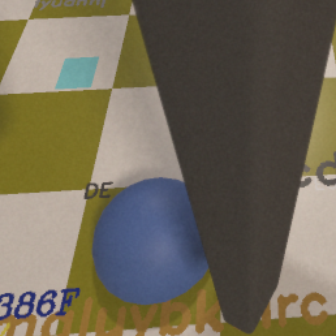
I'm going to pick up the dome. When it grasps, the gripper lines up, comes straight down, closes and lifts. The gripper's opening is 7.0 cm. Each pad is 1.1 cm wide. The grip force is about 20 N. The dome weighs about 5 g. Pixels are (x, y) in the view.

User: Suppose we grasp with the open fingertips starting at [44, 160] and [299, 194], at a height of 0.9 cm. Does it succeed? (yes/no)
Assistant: no
